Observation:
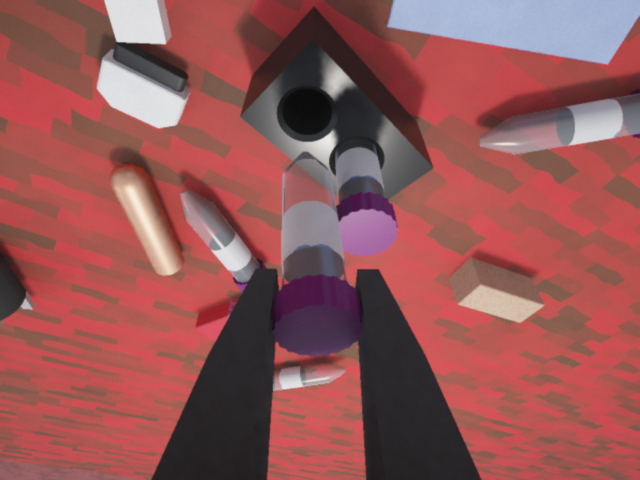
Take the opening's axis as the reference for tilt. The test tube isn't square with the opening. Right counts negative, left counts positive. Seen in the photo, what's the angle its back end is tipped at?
-3.5°
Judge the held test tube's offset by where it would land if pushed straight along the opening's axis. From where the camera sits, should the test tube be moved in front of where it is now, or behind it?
in front
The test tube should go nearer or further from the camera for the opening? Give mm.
Nearer, 11 mm.
